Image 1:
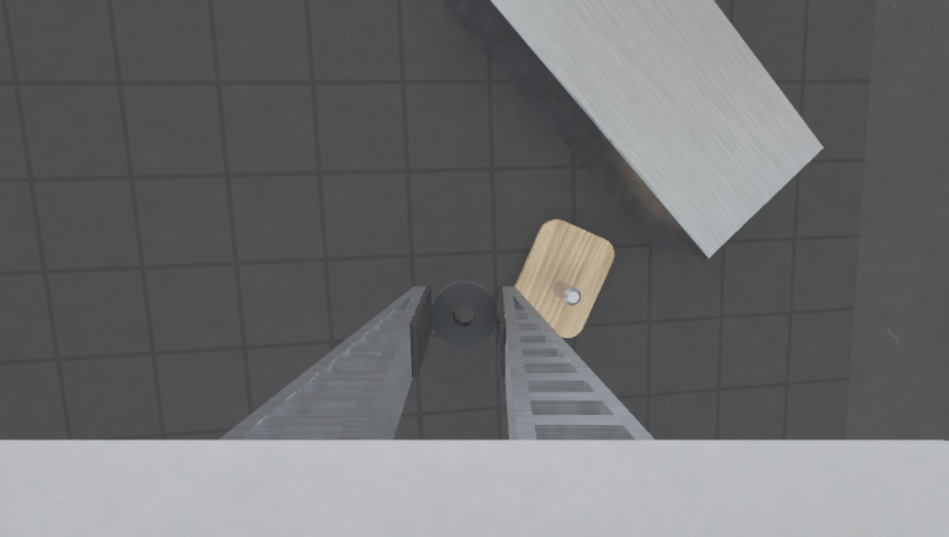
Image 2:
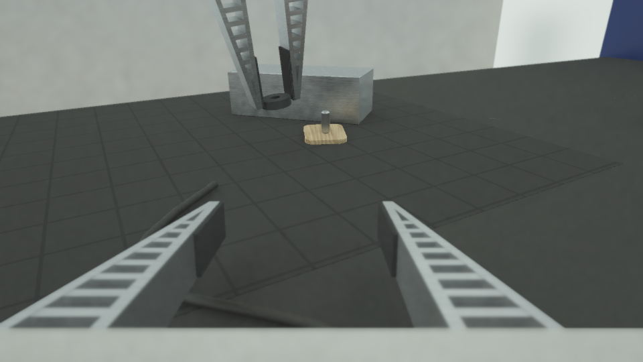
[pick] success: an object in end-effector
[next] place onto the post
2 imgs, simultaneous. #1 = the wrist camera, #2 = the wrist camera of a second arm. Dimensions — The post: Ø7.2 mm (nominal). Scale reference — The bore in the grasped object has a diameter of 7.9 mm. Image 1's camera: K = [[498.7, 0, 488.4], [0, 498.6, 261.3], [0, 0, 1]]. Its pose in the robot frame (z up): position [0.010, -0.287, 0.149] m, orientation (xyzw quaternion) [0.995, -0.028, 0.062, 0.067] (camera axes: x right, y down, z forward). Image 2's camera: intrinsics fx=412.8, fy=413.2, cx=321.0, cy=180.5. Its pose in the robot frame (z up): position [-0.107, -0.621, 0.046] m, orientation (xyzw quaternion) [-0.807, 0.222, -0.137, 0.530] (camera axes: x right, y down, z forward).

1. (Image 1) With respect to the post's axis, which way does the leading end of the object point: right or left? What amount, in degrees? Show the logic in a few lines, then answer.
Leading end at (464, 311)
10 mm back along its center line: (463, 318)
If it were straight, that would be at (467, 318)
The difference has a component of 3.7 px left
At about 2.9 px/mm, that's 3.7 / 2.9 = 1.3 mm
Its tail end leans asin(1.3 / 10) = 7° that way, so its leading end points right
=> 7° right
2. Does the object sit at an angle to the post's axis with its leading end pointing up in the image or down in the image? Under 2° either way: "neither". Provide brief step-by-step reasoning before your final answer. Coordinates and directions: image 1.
Leading end at (464, 311)
10 mm back along its center line: (463, 318)
If it were straight, that would be at (467, 318)
The difference has a component of 0.0 px up in the image
At about 2.84 px/mm, that's 0.0 / 2.84 = 0.0 mm
Its tail end leans asin(0.0 / 10) = 0° that way
=> neither
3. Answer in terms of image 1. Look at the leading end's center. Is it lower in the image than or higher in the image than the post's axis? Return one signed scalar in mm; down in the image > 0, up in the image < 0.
2.1
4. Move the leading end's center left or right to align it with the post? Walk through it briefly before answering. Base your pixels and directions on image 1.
Leading end at (464, 311), post at (573, 297)
Gap along the axis ≈ 10.3 mm
Pushed straight on, it lands at (462, 305)
Its miss has a component of 110.5 px left
Scale that way ≈ 2.53 px/mm
Offset = 110.5 / 2.53 = 43.7 mm
=> right
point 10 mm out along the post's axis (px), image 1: (581, 302)
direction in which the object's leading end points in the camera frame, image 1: [0.00, -0.13, 0.99]
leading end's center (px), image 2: (276, 105)
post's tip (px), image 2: (325, 110)
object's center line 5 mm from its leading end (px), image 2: (275, 99)
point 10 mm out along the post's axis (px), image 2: (325, 99)
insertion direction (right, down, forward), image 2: [0.01, 0.92, 0.40]
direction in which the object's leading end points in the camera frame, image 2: [0.13, 0.88, 0.45]
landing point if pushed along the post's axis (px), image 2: (277, 118)
